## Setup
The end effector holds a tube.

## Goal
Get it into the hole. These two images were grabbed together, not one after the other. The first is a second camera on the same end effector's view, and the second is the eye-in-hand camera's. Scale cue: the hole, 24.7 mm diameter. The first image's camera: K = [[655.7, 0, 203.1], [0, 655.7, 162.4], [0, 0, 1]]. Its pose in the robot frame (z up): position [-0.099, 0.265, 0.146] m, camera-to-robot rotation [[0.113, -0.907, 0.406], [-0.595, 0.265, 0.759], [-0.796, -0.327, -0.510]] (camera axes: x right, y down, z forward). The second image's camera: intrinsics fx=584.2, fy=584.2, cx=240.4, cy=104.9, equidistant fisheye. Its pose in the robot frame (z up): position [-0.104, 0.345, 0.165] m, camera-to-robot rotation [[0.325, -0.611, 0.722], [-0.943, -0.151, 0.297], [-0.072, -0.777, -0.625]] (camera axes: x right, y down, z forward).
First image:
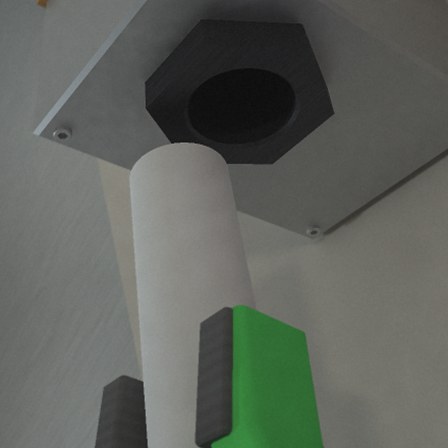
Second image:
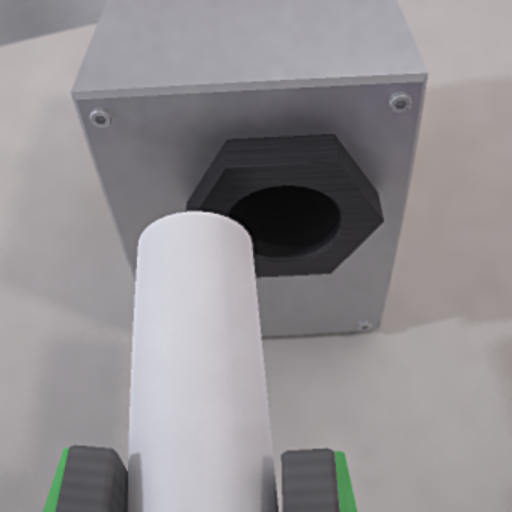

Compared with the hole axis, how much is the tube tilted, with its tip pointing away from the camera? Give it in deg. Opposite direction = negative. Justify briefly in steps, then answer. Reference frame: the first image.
Tip at (179, 177)
30 mm back along its center line: (194, 290)
If it were straight, that would be at (188, 295)
The difference has a component of 3.9 px closer to the camera
At about 2.39 px/mm, that's 3.9 / 2.39 = 1.6 mm
Its rear end leans asin(1.6 / 30) = 3° that way, so its tip points farther from the camera
So: +3

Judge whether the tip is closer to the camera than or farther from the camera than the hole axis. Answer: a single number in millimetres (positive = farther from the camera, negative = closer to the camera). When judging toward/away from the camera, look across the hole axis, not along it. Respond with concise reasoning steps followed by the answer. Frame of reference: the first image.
The first image: tip at (179, 177), hole at (242, 111)
The second image: tip at (195, 248), hole at (284, 227)
Let g be the gap along the axis, d the offset away from the first image's camera, and s the offset to the right in the first image
s ≈ -16.0 mm
In the first image it looks 12.5 mm out along the axis: 0.73 g + 0.68 d + 0.05 s = 12.5
In the second image it looks -17.9 mm across the axis (right is positive): -0.76 d + 0.65 s = -17.9
Solving: g = 9.0 mm, d = 9.9 mm
So: +9.9

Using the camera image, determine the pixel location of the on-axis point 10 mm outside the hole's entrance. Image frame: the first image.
(247, 144)

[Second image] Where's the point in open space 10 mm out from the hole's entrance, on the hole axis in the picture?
(286, 264)

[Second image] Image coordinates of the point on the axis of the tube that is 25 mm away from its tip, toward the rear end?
(197, 360)

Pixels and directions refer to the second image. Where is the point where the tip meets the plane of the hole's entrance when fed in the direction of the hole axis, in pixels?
(197, 214)

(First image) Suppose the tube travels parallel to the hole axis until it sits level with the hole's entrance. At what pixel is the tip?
(177, 147)

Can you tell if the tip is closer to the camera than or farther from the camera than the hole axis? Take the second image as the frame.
closer

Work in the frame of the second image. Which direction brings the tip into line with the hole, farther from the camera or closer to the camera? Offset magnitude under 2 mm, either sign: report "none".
farther
